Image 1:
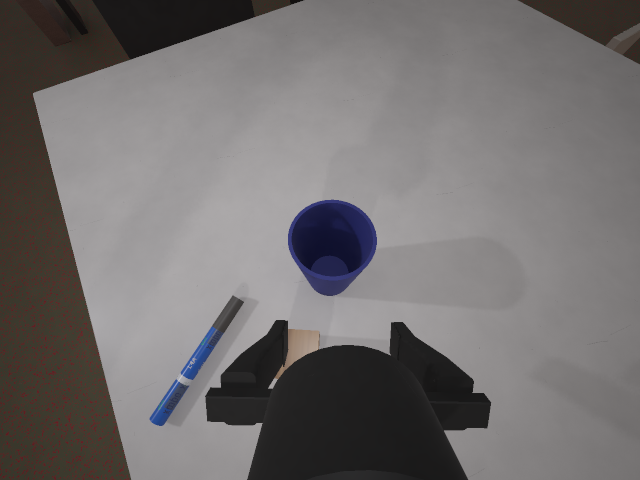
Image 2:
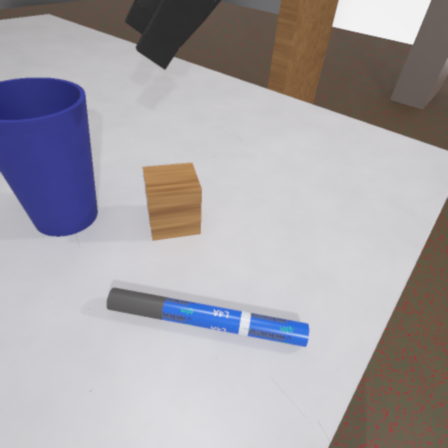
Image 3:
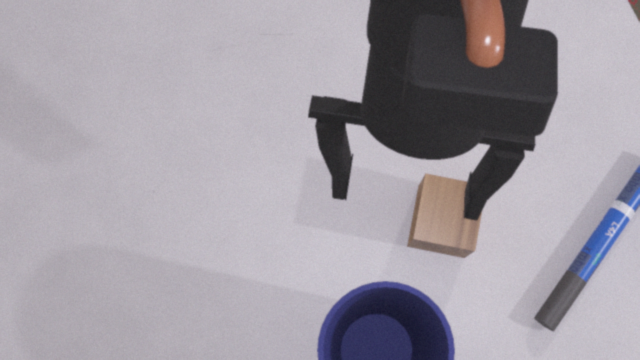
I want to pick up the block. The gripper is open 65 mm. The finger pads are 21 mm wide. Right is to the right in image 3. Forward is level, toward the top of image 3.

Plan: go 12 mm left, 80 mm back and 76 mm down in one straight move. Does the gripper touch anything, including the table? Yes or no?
Yes
